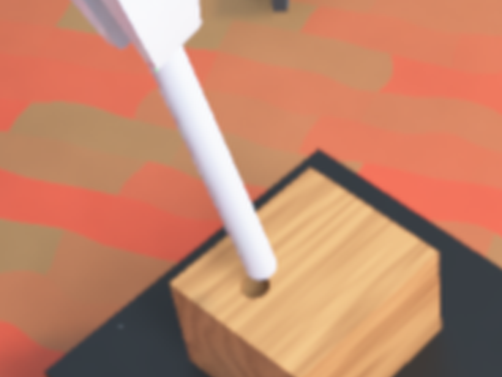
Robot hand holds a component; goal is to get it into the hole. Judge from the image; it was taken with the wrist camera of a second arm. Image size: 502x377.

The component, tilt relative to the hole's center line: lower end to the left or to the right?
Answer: right
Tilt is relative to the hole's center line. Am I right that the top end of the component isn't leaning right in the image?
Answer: Yes
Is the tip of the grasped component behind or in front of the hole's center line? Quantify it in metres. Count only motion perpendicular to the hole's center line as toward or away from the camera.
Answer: in front, 0.0010 m
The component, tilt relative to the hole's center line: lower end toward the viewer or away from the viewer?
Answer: away
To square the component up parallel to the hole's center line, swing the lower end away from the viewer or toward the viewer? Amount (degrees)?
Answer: toward, 6 degrees
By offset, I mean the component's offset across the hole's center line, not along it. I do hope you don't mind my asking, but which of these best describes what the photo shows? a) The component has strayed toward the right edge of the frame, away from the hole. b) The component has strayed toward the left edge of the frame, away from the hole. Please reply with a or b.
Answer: a
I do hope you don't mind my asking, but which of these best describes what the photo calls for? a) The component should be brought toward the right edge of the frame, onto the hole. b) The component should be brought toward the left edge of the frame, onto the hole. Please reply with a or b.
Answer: b
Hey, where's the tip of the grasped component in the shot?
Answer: [261, 266]
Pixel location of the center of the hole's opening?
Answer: [255, 286]
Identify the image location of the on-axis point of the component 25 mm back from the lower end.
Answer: [233, 206]
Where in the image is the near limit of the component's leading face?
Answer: [263, 278]
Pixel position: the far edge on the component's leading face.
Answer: [258, 253]
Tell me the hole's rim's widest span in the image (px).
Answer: 32 px
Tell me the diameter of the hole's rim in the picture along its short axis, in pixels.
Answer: 24 px
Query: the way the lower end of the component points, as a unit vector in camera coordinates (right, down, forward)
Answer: [0.09, 0.54, 0.84]
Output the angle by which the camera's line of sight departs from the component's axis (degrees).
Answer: 34 degrees
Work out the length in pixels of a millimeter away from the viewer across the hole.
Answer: 3.4
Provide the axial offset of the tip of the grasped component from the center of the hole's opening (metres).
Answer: 0.0080 m
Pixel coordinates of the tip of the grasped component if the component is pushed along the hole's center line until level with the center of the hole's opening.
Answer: [265, 287]
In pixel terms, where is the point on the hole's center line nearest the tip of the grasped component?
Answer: [250, 264]
